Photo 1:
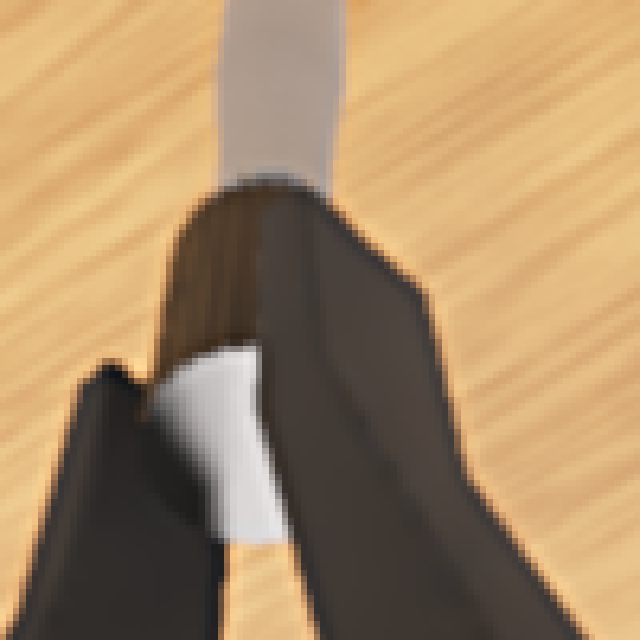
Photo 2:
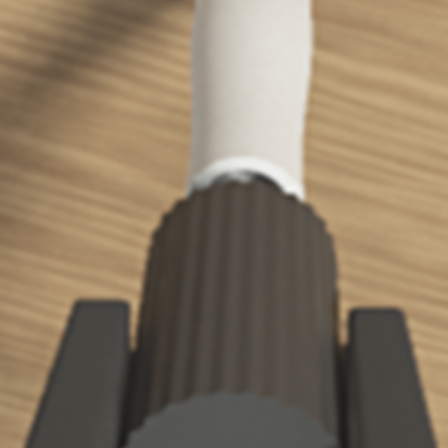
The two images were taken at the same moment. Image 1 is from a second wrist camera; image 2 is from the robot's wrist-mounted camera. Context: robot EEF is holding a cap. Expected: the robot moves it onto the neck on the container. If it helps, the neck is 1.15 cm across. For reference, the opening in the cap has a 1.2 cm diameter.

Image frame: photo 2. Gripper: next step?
It's lined up and straight, so slide it straight on.
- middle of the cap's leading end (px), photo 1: (267, 268)
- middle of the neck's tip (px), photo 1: (271, 226)
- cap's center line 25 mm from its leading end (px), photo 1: (257, 419)
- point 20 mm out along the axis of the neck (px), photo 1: (265, 334)
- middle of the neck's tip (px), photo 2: (243, 211)
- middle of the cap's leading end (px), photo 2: (242, 261)
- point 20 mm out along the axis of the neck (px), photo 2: (237, 338)
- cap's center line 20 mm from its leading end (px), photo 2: (235, 405)
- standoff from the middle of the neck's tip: 8.4 mm
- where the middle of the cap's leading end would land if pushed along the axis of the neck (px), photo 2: (244, 212)
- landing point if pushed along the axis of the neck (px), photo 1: (269, 225)
